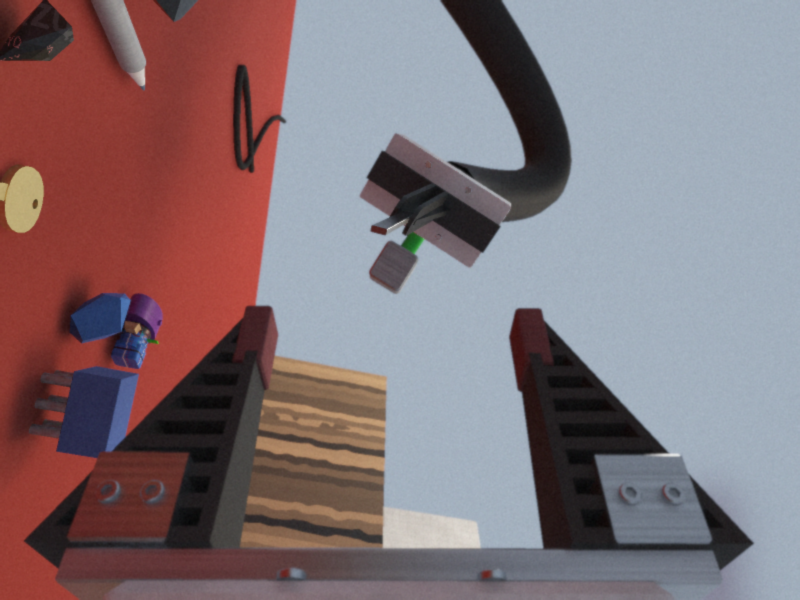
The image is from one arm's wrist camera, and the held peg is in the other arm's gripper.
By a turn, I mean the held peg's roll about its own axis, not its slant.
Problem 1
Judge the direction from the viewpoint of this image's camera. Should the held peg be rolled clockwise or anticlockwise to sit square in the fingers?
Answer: clockwise

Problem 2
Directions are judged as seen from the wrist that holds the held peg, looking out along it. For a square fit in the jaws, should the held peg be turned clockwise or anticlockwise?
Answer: anticlockwise

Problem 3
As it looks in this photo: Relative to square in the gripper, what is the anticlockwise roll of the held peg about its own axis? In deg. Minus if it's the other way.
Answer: +18
